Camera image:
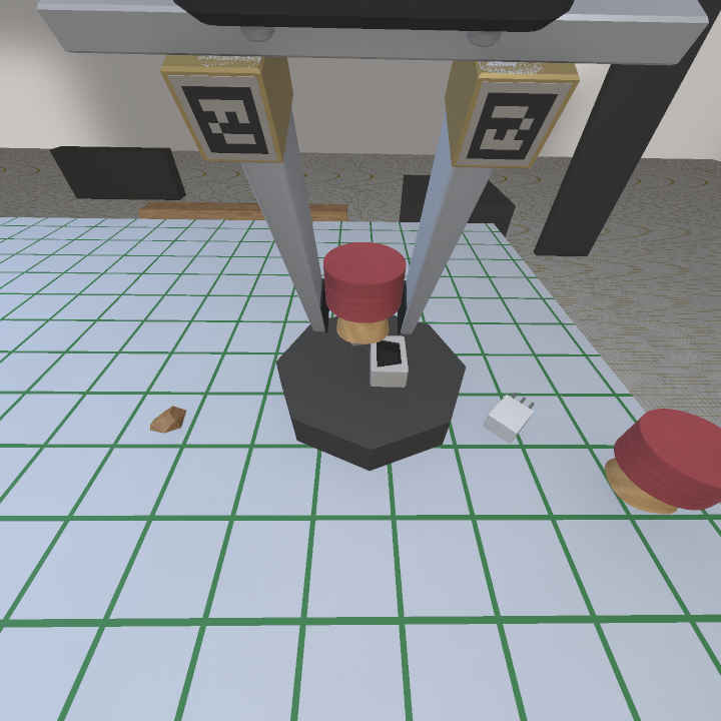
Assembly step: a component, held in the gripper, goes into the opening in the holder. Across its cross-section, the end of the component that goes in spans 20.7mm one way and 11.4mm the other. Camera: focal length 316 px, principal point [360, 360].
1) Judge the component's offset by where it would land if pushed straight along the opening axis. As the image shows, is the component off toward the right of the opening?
No
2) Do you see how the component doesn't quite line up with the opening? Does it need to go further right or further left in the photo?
It needs to go further right.
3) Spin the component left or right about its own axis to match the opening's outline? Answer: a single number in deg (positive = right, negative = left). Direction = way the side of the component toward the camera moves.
0
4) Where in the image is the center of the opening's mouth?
[388, 352]
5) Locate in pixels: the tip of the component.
[362, 335]
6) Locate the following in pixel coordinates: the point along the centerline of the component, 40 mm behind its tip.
[364, 264]
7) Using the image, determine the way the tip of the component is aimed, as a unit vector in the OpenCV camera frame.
[-0.02, 0.71, 0.70]
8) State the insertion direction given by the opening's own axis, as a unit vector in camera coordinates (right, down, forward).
[-0.02, 0.72, 0.69]
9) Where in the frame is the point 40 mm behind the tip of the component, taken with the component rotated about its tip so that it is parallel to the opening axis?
[364, 263]
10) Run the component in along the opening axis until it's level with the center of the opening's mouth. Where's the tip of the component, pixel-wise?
[362, 351]
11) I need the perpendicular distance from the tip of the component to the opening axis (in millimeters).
14.5 mm
